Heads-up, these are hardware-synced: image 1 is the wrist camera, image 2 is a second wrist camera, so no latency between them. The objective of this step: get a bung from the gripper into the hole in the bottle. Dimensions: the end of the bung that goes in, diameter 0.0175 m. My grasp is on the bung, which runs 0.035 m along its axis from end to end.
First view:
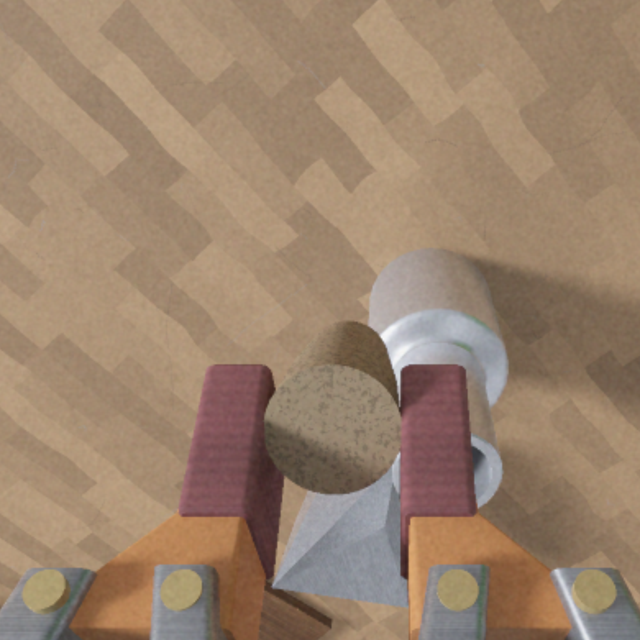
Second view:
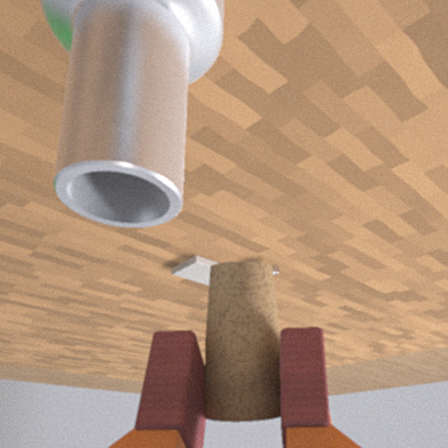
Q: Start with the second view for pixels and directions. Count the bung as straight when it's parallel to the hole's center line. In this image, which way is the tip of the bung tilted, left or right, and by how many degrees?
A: Left, 3 degrees
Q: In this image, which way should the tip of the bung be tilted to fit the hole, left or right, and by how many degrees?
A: Right, 3 degrees
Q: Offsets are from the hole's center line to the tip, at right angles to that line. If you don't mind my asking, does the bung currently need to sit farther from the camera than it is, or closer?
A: closer
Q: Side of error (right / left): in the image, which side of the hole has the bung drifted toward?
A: Right
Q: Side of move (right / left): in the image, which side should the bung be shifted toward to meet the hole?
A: Left
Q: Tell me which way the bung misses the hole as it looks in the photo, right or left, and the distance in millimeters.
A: Right, 24.9 millimeters
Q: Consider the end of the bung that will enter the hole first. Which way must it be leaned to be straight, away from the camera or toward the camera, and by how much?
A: Away from the camera, 14°
